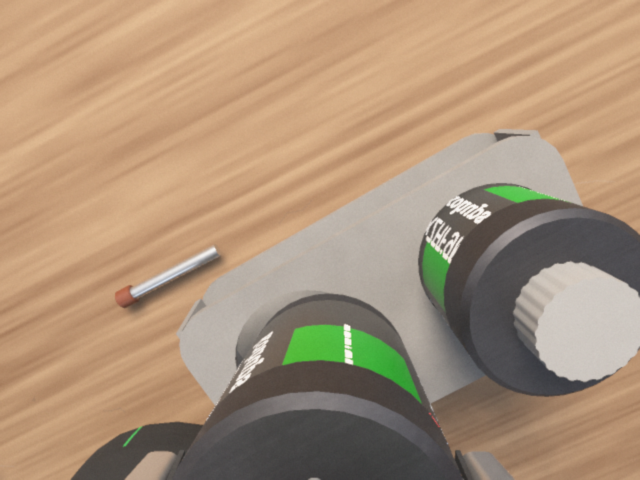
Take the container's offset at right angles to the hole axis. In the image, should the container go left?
Yes

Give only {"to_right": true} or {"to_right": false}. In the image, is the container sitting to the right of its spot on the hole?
{"to_right": true}

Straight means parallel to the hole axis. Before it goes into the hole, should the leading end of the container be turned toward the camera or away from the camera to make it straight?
toward

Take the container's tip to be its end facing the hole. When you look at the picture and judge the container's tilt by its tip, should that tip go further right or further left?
The tip should go further left.

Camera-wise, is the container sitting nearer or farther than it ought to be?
nearer

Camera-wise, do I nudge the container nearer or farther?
farther
